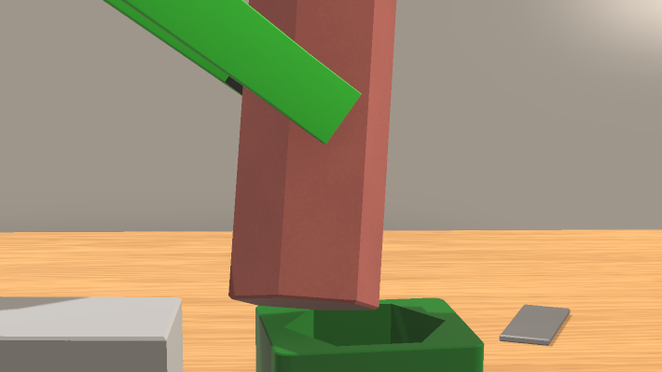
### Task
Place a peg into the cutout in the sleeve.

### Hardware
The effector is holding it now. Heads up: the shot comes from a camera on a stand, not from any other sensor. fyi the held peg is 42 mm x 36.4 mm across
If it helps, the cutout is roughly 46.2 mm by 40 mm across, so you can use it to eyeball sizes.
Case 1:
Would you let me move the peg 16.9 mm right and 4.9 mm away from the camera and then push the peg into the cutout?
No. Swing the peg's top 3° left and 19° toward the camera, pivoting on its bottom. Then make that move, and slide it straight in.
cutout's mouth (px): [365, 323]
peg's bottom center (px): [304, 304]
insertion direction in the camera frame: [-0.02, 0.97, 0.24]
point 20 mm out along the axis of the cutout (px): [366, 254]
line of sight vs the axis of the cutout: 74°
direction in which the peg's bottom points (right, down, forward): [-0.06, 0.99, -0.10]
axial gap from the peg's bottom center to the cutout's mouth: 6.8 mm
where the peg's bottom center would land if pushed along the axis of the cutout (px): [304, 328]
